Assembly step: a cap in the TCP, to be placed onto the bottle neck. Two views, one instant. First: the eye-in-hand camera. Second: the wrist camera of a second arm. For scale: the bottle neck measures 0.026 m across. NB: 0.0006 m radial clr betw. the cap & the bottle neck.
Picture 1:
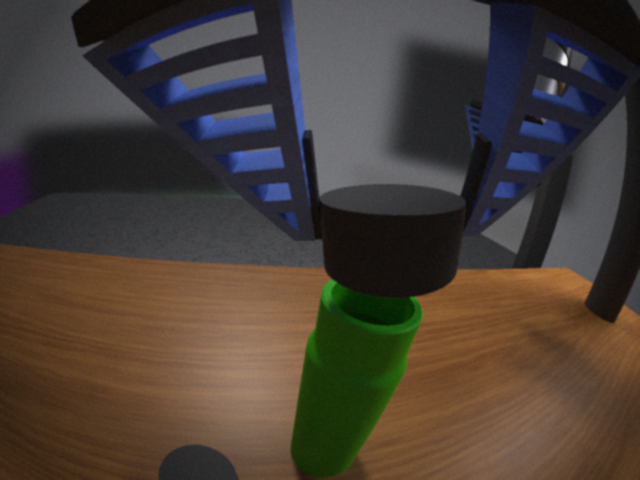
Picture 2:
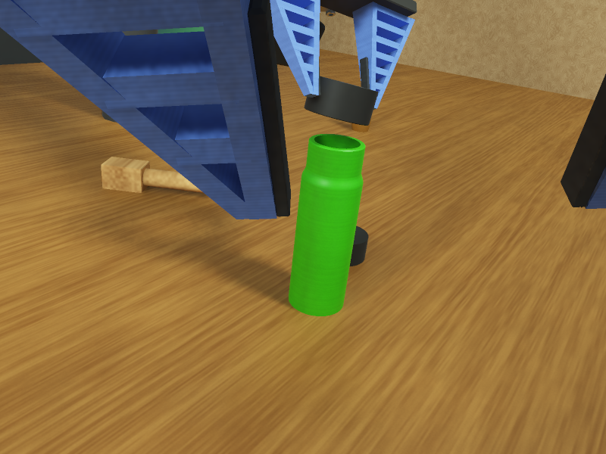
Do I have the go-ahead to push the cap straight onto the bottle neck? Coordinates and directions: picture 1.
No. Swing the cap's tail end 11° to the right and 4° away from the viewer, pivoting on its lower end. Move the cap 1.5 mm to the left and 1.3 mm away from the viewer. Then slide it straight on.
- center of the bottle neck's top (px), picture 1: (373, 298)
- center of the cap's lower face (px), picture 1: (390, 261)
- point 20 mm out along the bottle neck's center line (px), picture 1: (393, 221)
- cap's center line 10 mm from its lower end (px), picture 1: (392, 218)
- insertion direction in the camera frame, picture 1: [-0.15, 0.92, 0.35]
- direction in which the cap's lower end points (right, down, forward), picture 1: [0.05, 0.93, 0.36]
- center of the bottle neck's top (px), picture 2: (337, 141)
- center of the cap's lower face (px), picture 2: (336, 116)
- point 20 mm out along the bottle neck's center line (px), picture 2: (343, 97)
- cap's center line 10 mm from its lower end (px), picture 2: (342, 94)
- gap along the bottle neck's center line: 11.2 mm
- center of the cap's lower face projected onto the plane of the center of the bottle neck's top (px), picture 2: (333, 140)
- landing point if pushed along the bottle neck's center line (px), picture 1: (378, 303)
